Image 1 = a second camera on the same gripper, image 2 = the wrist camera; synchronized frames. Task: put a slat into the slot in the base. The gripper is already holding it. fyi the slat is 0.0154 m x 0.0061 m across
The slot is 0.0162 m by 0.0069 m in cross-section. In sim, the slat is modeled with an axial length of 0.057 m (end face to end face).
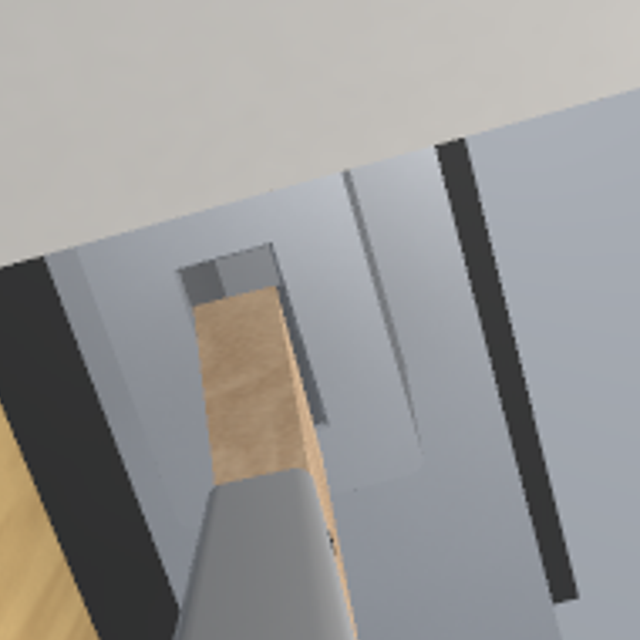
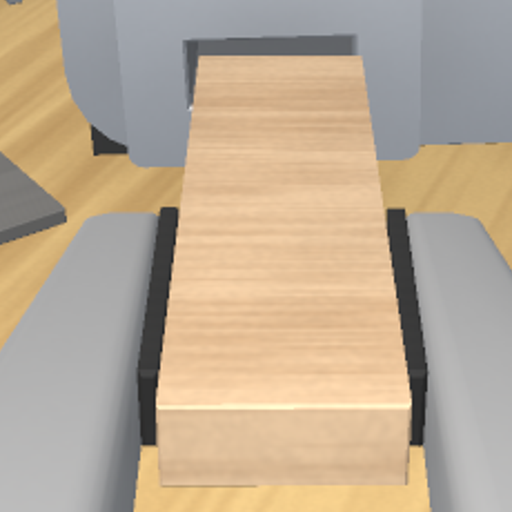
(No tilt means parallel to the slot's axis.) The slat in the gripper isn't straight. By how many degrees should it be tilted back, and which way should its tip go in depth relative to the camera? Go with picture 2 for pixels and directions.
2°, tip toward the camera
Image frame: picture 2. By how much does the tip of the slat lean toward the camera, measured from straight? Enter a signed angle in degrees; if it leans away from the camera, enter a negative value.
-2°
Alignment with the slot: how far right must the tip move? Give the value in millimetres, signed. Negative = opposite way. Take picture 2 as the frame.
-0.9
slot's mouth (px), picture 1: (253, 350)
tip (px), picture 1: (258, 381)
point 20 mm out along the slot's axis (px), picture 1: (268, 504)
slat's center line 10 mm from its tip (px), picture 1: (270, 456)
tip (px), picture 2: (280, 85)
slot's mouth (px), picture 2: (270, 72)
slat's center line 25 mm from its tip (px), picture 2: (281, 205)
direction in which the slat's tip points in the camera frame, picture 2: [-0.01, -0.46, 0.89]
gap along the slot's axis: 3.0 mm
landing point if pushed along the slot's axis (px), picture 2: (280, 72)
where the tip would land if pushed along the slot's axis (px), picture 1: (256, 360)
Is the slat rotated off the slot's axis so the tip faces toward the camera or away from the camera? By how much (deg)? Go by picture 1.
0°
